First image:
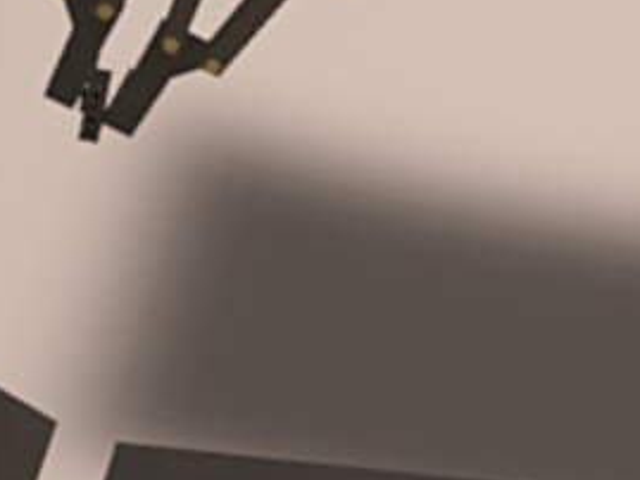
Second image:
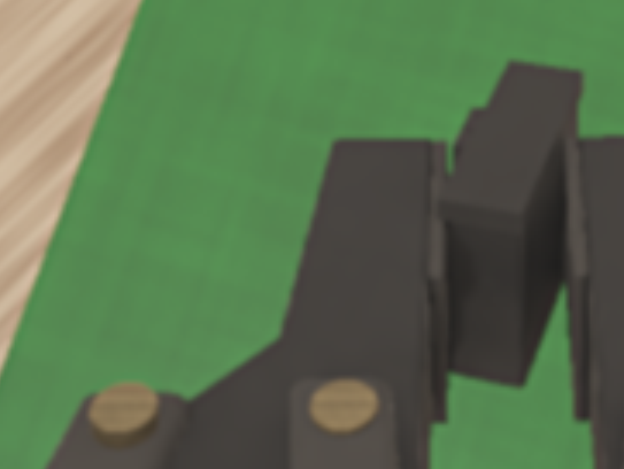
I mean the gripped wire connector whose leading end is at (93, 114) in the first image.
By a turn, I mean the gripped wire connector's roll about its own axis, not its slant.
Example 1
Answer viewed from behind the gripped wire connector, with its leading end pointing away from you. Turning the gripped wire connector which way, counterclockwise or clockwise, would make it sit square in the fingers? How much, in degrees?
Counterclockwise, 17°

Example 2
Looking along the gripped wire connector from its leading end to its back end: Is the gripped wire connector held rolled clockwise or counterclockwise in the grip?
Counterclockwise

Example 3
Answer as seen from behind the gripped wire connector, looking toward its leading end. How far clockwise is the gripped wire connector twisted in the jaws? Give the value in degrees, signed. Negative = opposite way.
+17
